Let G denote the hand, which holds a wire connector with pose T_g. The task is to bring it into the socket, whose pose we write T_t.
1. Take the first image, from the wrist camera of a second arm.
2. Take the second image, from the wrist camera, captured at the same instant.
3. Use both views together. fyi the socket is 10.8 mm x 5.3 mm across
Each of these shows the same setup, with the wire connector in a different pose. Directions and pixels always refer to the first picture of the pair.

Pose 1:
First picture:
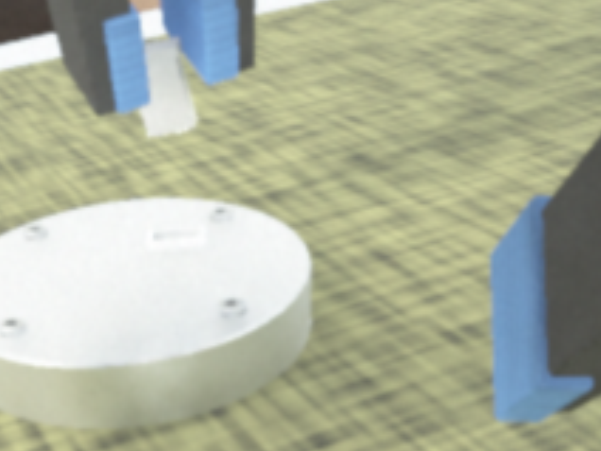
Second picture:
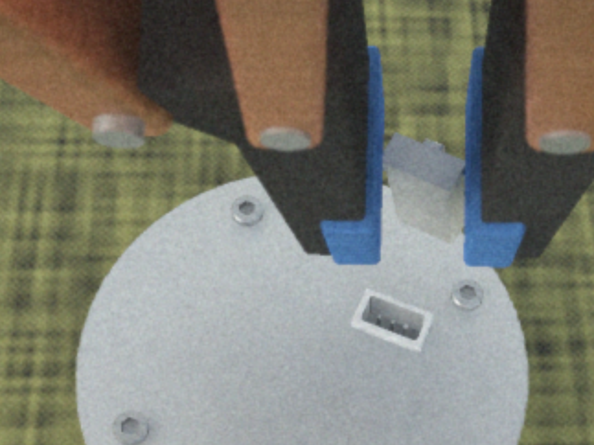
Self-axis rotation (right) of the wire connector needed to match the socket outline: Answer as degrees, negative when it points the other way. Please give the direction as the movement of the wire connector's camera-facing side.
8

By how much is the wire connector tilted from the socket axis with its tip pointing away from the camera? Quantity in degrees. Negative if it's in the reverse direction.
5

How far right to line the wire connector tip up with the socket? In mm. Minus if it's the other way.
-1.6
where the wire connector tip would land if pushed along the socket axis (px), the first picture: [181, 217]

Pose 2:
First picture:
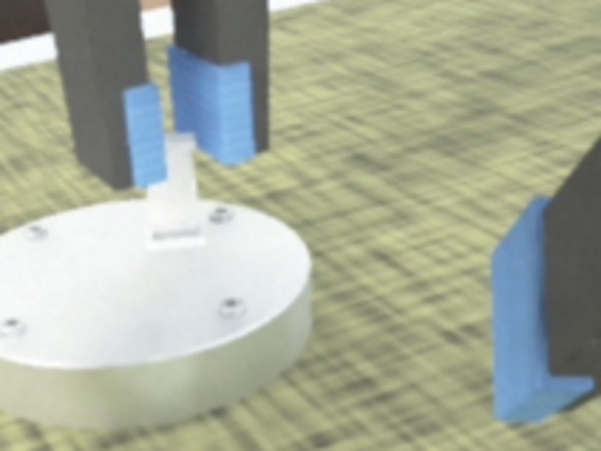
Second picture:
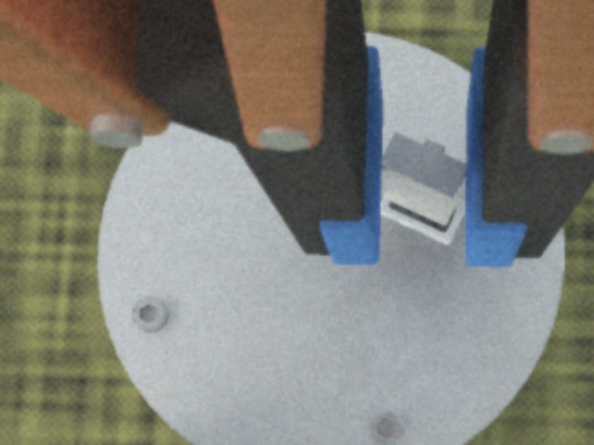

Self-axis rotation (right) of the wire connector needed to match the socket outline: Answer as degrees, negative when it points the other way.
0

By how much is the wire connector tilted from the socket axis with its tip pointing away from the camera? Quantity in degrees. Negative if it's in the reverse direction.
0

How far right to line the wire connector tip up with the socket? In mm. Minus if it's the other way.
0.0
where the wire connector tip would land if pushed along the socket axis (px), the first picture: [175, 234]

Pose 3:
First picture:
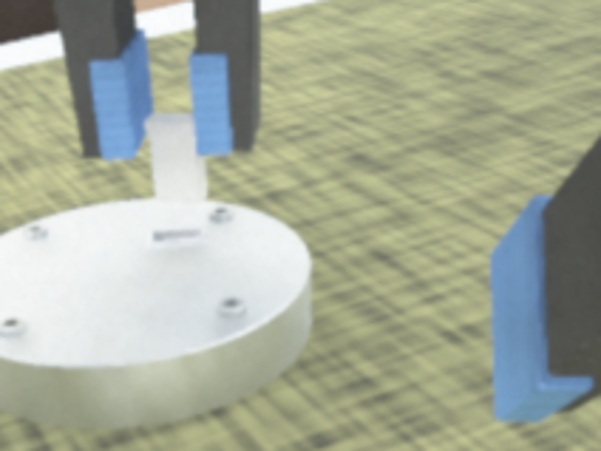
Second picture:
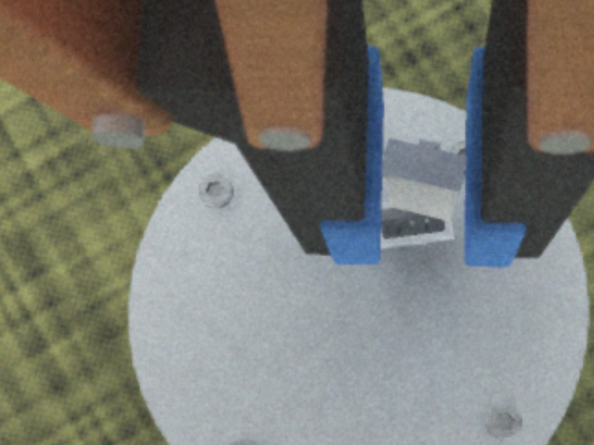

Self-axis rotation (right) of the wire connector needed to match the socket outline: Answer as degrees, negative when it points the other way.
22

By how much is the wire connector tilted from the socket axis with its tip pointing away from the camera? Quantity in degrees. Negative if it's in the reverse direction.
0

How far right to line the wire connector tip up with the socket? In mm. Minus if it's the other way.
-2.0
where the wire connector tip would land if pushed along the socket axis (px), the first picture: [184, 231]

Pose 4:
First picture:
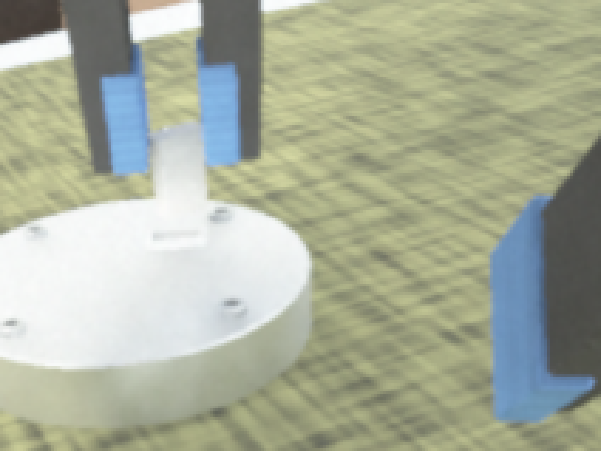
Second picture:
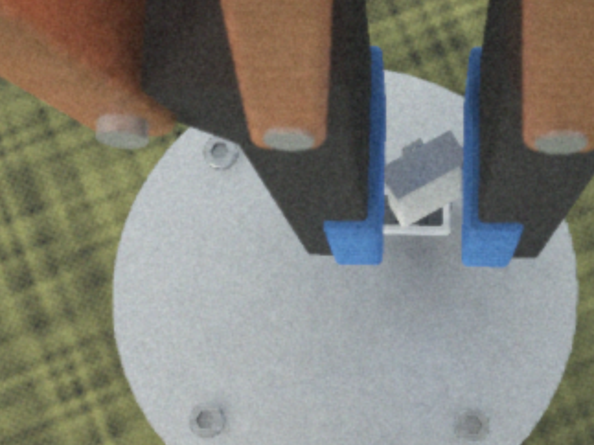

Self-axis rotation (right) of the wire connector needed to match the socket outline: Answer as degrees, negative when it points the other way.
-30

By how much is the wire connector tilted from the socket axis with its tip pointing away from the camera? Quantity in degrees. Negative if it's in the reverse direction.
0

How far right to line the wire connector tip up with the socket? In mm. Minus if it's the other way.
-2.0
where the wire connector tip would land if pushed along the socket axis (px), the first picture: [184, 233]
